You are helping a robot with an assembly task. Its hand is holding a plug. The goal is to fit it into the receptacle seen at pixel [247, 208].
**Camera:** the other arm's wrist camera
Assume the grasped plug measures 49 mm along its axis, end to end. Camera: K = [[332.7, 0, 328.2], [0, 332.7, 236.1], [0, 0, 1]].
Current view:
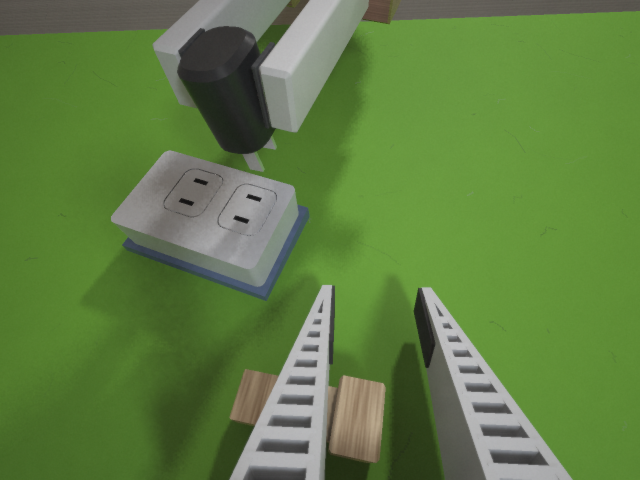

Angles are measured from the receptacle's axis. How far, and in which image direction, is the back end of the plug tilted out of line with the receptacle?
7° to the left
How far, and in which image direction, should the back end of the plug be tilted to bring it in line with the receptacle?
7° to the right
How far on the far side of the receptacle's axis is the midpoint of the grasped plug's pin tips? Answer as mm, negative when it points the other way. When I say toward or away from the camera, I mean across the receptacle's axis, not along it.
9
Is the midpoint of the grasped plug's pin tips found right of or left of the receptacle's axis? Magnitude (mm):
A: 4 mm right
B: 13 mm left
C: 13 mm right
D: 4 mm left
C
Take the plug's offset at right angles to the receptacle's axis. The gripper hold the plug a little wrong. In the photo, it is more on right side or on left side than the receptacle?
Right side
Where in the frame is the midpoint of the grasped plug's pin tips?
[264, 158]
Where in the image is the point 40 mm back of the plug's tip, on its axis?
[225, 73]
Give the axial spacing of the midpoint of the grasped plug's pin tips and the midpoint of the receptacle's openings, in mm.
18 mm
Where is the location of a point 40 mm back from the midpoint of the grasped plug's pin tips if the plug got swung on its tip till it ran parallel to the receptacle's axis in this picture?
[241, 72]
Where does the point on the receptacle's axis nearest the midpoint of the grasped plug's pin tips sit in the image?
[237, 182]
